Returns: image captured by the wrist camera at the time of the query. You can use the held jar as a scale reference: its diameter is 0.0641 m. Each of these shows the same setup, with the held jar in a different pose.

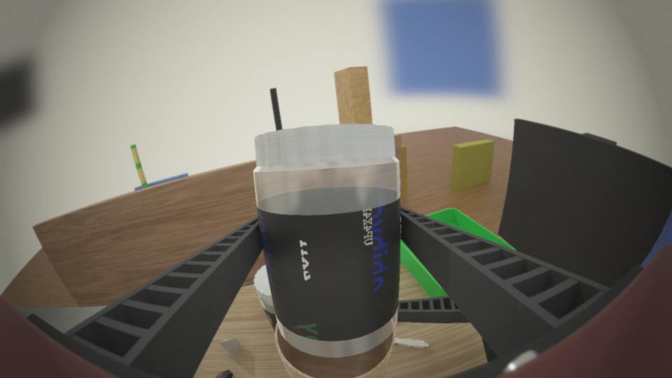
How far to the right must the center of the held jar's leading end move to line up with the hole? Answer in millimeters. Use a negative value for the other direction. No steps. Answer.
-1.8
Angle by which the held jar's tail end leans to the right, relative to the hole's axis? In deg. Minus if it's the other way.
-2.0
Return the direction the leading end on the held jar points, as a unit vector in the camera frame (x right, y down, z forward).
[0.06, 0.99, 0.14]

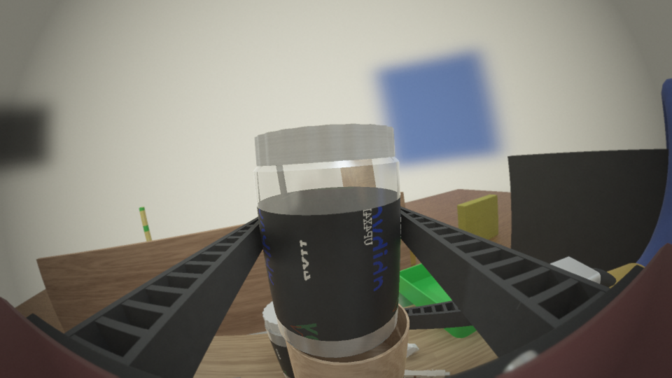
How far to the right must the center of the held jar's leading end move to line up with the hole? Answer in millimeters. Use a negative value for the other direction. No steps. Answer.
4.5
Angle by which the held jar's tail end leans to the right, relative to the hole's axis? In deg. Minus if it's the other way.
0.4
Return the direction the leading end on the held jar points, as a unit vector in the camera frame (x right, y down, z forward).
[0.06, 0.99, 0.14]

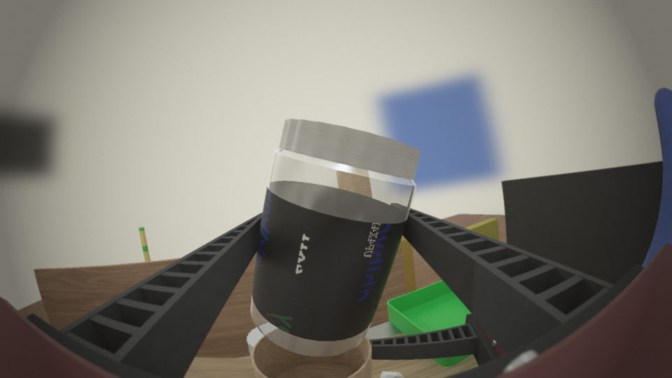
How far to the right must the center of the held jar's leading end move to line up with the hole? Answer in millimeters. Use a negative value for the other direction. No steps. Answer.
-1.8
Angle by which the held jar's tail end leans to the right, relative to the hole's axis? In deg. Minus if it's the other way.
15.3
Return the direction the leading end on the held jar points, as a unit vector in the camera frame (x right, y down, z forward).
[-0.23, 0.96, 0.15]

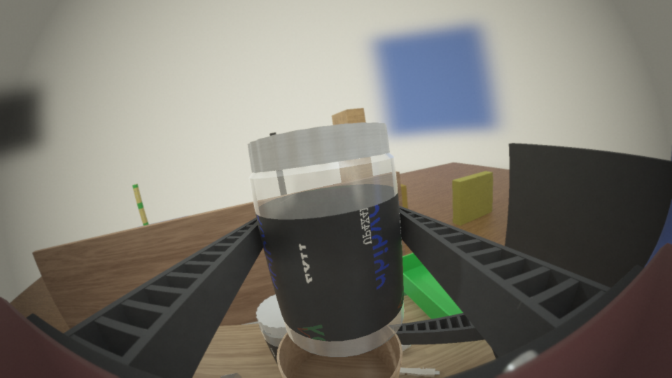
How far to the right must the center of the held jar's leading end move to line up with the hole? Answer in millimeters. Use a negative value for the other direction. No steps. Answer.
-4.2
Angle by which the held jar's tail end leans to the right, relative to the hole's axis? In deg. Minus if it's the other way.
-4.4
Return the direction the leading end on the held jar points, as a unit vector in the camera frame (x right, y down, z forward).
[0.14, 0.98, 0.15]

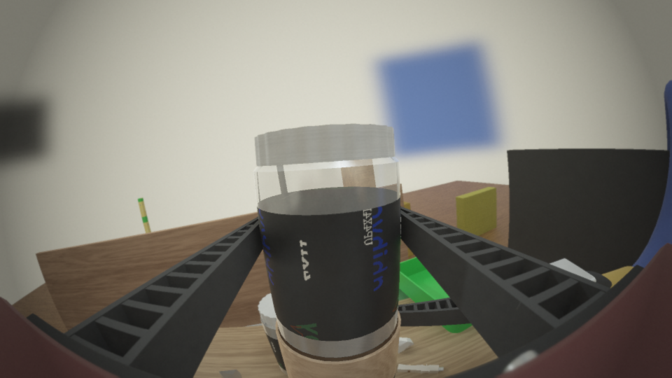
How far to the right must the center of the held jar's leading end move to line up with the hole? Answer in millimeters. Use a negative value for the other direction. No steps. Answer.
0.0
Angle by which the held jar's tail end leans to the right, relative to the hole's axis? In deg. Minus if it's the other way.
0.0
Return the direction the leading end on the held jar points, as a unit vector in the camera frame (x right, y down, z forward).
[0.06, 0.99, 0.14]

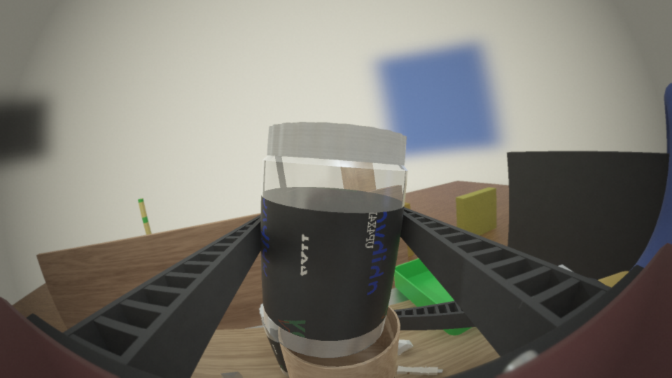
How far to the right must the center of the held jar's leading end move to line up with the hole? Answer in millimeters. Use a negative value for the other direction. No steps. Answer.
7.5
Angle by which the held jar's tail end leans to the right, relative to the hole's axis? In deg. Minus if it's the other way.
8.0
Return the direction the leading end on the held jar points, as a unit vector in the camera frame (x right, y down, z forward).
[-0.07, 0.99, 0.12]
